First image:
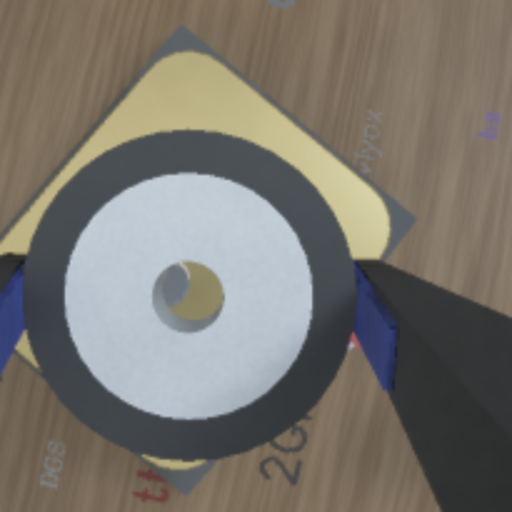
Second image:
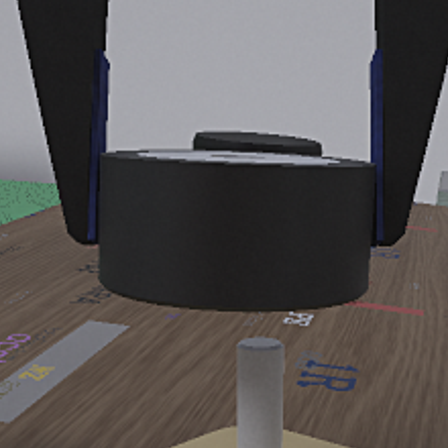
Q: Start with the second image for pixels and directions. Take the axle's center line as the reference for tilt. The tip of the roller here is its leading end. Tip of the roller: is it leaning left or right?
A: Left.
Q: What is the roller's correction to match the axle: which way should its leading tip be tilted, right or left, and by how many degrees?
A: Right, 2 degrees
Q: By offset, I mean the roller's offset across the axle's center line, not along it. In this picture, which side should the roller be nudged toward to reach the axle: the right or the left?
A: It should be nudged toward the right.
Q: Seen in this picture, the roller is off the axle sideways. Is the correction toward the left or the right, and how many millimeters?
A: Toward the right, 4 mm
